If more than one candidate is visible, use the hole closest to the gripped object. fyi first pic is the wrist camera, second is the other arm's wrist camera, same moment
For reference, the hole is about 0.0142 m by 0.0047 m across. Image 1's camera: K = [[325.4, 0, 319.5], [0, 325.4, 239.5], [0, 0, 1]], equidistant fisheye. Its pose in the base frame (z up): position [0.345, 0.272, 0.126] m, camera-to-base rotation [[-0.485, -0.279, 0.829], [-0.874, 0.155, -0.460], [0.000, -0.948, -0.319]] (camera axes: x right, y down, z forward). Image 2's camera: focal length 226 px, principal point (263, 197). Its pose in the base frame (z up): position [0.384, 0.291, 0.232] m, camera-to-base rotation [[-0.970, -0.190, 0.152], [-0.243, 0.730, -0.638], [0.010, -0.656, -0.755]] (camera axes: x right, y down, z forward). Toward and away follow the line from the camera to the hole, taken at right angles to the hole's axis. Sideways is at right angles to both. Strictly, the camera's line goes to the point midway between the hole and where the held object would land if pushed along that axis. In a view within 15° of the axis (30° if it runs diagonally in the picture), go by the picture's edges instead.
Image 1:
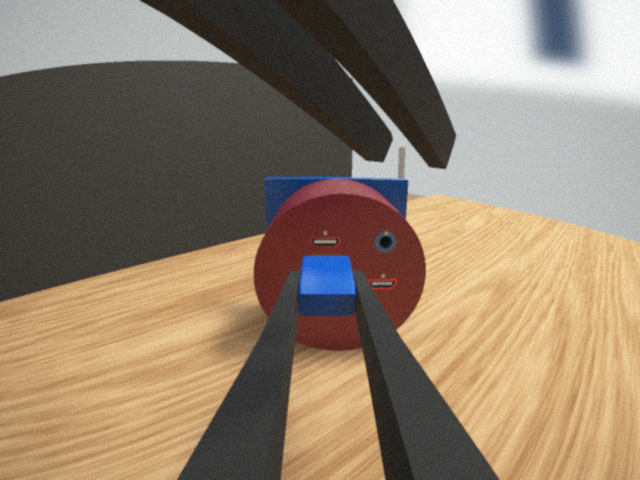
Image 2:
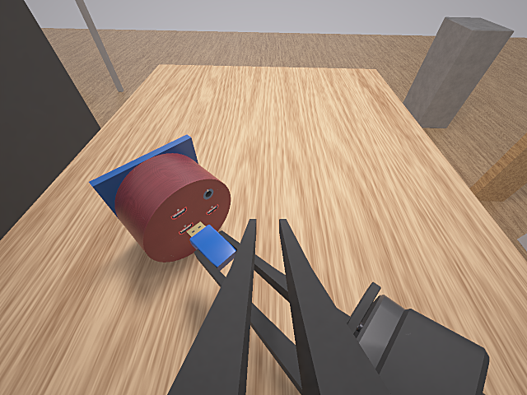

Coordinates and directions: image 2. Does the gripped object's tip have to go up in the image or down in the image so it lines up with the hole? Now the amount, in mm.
up, 0.1 mm
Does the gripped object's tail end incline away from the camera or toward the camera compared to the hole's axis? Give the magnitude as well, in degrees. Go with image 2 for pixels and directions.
0°
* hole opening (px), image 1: (325, 242)
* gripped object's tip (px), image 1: (325, 257)
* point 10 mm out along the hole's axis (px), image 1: (325, 248)
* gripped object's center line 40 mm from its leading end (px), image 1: (327, 300)
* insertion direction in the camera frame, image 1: [0.00, -0.32, 0.95]
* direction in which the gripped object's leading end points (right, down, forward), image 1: [0.01, -0.32, 0.95]
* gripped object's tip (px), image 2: (193, 227)
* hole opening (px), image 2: (179, 213)
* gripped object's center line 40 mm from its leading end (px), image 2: (224, 258)
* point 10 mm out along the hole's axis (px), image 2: (186, 219)
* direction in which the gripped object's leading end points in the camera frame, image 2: [-0.73, -0.52, 0.45]
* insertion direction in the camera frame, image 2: [-0.73, -0.52, 0.44]
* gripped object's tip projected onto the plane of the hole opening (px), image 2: (179, 213)
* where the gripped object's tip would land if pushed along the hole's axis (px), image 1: (325, 242)
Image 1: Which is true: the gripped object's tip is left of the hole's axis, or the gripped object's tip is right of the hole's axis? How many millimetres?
left, 0.1 mm
